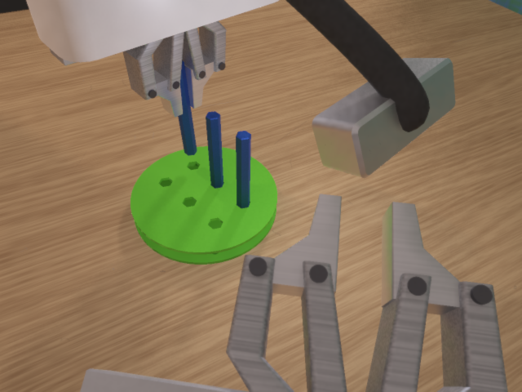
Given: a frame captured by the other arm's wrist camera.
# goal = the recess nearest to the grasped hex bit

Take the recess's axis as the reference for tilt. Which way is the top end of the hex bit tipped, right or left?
It's tipped left.
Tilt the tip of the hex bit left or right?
Left
